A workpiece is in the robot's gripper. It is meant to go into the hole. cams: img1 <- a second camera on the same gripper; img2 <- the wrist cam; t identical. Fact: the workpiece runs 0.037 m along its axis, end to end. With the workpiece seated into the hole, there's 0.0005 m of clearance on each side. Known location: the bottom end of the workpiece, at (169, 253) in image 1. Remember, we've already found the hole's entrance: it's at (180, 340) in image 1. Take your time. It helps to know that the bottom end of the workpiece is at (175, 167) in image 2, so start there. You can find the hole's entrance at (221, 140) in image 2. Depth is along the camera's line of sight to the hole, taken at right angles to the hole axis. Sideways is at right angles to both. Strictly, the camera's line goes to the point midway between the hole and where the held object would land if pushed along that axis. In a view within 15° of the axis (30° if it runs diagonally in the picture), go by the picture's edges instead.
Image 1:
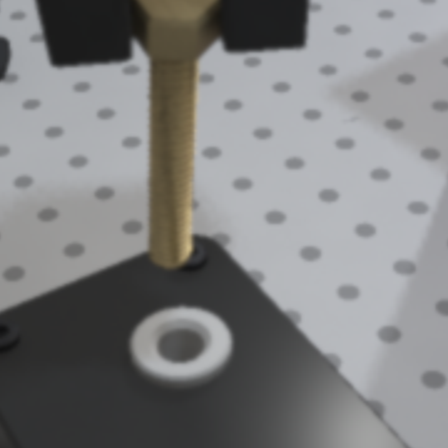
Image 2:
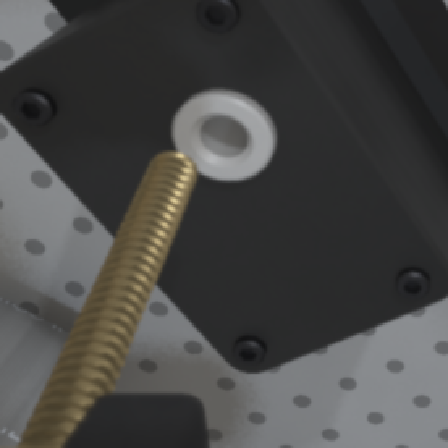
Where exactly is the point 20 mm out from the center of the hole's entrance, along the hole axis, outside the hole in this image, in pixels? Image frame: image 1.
(169, 214)
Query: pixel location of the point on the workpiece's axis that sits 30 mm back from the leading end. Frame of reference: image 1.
(174, 54)
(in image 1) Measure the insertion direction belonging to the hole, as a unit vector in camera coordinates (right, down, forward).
[0.05, 0.72, 0.69]
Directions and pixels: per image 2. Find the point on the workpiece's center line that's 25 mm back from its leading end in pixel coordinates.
(84, 378)
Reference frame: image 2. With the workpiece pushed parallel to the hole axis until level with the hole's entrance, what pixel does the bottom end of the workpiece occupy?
(213, 116)
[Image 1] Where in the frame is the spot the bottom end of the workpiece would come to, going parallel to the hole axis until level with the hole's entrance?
(175, 321)
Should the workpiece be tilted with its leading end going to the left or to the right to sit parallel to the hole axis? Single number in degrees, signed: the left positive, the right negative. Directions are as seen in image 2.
-8.9
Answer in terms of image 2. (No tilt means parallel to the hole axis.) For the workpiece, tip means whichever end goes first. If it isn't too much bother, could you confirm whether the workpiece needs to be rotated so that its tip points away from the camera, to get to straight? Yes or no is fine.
Yes
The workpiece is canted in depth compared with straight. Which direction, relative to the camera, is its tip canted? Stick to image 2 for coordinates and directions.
Toward the camera
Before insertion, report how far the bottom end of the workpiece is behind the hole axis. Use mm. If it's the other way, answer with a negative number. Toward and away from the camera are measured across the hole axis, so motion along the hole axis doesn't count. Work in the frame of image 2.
-2.4
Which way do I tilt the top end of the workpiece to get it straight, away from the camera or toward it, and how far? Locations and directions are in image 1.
Away from the camera, 8.9 degrees
